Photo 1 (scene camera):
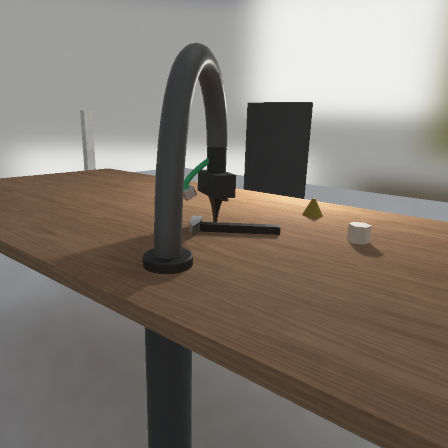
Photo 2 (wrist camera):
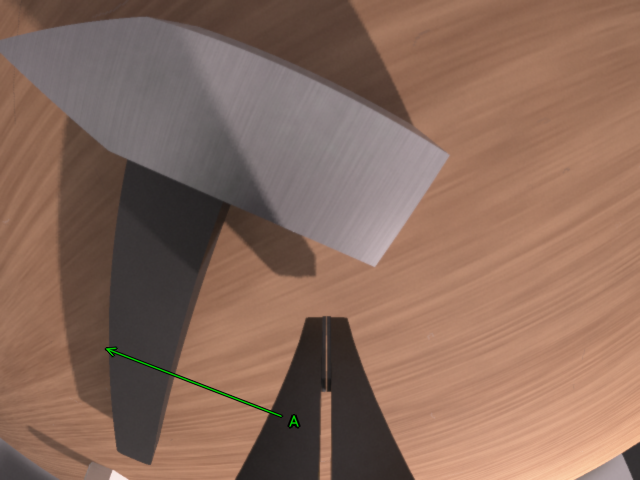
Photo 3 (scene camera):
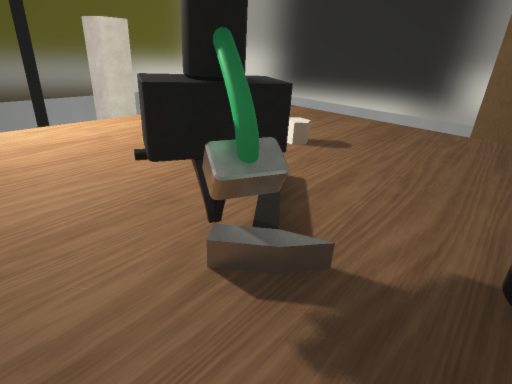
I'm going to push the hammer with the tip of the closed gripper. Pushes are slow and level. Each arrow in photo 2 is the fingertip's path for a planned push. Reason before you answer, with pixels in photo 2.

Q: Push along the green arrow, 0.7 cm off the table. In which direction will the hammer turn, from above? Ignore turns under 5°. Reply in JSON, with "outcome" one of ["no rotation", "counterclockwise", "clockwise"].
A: Center of mass: [202, 159]
Path: [281, 416] to [107, 349]
Looking along the push, its line passes 9.2 cm left of the center of mass.
Pushing on the left turns it clockwise.
Answer: {"outcome": "clockwise"}
